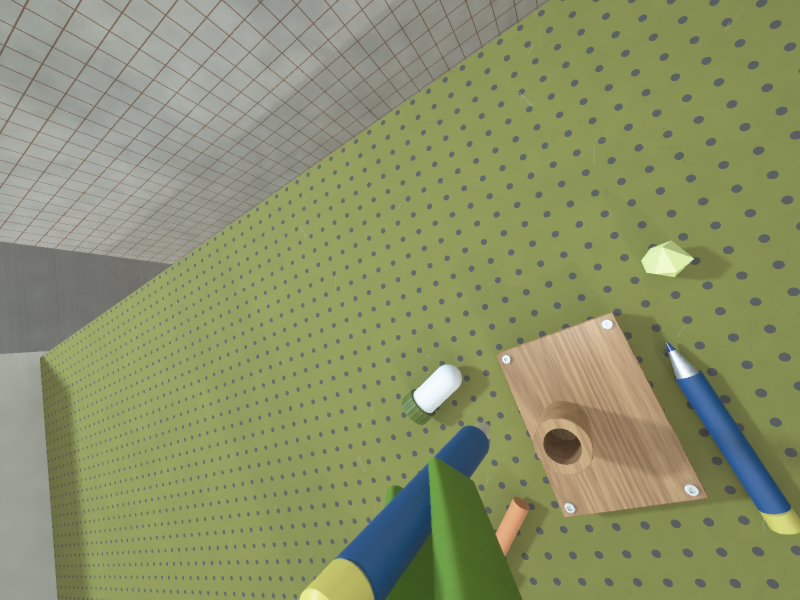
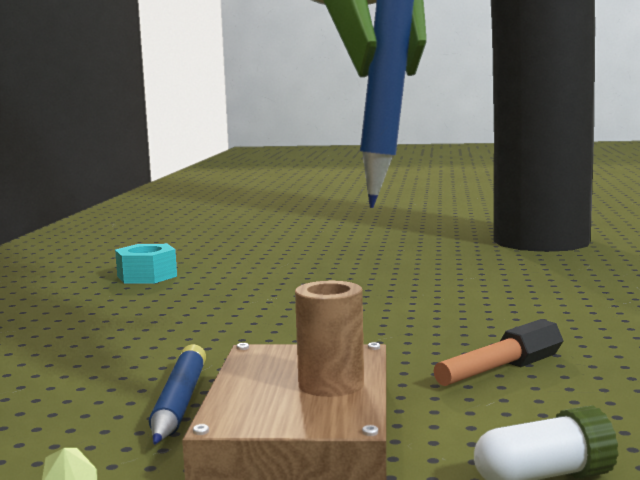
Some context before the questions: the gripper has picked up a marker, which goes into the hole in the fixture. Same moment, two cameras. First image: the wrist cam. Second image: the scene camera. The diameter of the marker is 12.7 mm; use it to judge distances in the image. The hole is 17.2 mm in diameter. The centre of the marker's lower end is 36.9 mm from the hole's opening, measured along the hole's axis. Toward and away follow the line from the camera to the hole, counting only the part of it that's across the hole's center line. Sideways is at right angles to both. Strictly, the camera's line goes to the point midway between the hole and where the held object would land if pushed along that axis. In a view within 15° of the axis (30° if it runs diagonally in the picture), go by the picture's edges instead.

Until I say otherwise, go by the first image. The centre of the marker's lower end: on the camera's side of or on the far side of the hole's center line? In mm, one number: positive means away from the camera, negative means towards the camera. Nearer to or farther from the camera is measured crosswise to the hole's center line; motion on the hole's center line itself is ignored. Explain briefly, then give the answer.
The first image: leading end at (489, 422), hole at (562, 446)
The second image: leading end at (371, 207), hole at (328, 288)
Let g be the gap along the axis, d the offset away from the first image's camera, and s the offset to the right in the first image
s ≈ -31.4 mm
In the first image it looks -1.3 mm out along the axis: 0.32 g + 0.92 d + 0.23 s = -1.3
In the second image it looks 28.4 mm out along the axis: 0.97 g + 0.17 d + 0.2 s = 28.4
Solving: g = 36.9 mm, d = -6.4 mm
Answer: -6.4

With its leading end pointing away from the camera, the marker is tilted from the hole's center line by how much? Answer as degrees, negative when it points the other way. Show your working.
If it were straight, the marker would be seen about 21° from end-on
It's seen about 30° from end-on
Its back end leans 30 - 21 = 9° away from the camera, so its leading end points towards the camera
Answer: -9

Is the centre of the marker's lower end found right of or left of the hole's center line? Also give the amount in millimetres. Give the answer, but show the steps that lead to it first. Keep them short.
Leading end at (489, 422), hole at (562, 446)
Gap along the axis ≈ 36.9 mm
Pushed straight in, it lands at (505, 403)
Its miss has a component of 69.3 px left
Scale that way ≈ 2.21 px/mm
Offset = 69.3 / 2.21 = 31.4 mm
Answer: 31.4 mm left

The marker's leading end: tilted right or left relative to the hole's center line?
right

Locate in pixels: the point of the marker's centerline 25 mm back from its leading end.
(467, 448)

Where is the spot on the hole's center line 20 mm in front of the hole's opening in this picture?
(560, 461)

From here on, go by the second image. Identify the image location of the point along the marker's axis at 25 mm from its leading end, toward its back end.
(379, 137)

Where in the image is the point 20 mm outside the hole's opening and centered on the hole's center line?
(327, 239)

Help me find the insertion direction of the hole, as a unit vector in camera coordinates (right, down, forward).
[0.03, 0.98, 0.21]

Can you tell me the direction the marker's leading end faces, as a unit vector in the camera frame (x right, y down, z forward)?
[-0.10, 0.98, 0.14]

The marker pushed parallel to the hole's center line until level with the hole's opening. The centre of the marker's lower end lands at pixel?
(373, 307)
